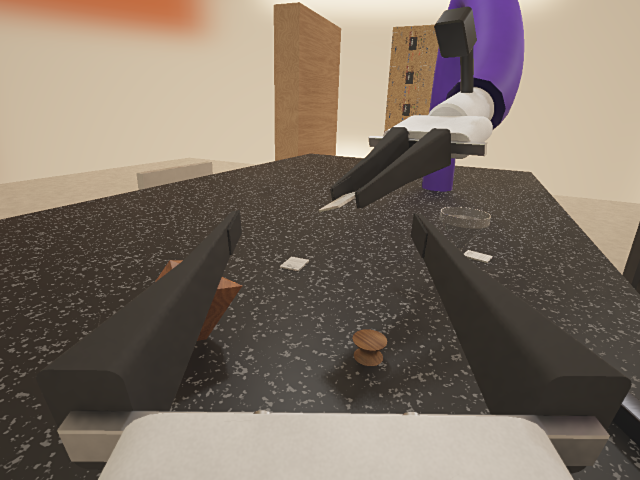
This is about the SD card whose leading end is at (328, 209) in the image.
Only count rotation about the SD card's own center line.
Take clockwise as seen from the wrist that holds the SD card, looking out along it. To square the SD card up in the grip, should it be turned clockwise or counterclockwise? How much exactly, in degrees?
Counterclockwise, 21°
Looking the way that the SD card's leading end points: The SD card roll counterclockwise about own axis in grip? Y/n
No
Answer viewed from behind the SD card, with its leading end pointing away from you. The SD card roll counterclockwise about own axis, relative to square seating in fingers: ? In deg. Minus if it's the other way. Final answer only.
-21
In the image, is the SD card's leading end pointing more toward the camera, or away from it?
Toward
